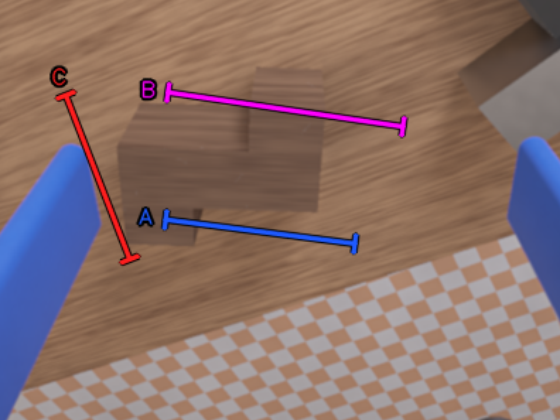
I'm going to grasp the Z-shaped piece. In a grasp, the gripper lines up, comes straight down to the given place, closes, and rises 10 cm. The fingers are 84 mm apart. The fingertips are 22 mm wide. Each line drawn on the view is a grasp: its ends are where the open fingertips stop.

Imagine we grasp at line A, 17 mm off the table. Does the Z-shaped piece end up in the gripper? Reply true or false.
false
